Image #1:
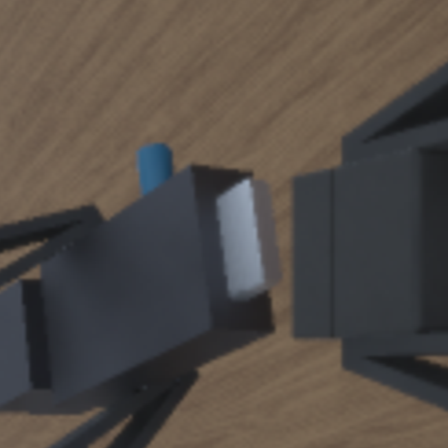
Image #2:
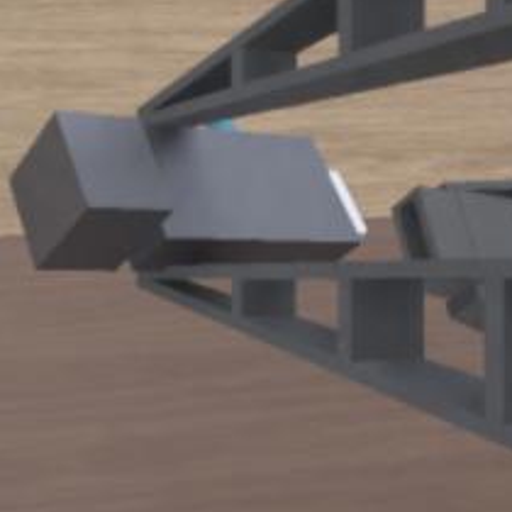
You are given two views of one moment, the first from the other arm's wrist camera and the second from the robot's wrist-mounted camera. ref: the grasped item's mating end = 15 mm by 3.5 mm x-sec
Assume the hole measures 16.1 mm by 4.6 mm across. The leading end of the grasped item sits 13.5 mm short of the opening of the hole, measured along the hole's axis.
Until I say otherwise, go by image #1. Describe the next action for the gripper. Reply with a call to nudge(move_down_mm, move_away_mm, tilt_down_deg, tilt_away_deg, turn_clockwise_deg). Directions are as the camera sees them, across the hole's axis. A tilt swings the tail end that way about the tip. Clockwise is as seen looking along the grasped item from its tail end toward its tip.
nudge(4.8, -1.8, -13, 8, 1)
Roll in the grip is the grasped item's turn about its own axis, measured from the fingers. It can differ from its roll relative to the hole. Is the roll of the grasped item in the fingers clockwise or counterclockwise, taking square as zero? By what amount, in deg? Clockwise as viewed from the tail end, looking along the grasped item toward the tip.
Counterclockwise, 31°
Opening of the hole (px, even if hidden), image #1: (318, 258)
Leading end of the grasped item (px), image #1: (266, 229)
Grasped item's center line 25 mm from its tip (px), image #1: (163, 286)
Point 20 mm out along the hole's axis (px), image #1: (234, 270)
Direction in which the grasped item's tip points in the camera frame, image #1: [0.46, -0.25, -0.85]
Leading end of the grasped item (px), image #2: (346, 206)
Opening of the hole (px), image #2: (414, 237)
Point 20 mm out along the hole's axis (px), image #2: (324, 218)
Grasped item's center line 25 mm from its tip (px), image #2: (246, 201)
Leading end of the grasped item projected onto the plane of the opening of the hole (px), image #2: (405, 219)
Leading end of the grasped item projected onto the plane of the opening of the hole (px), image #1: (325, 219)
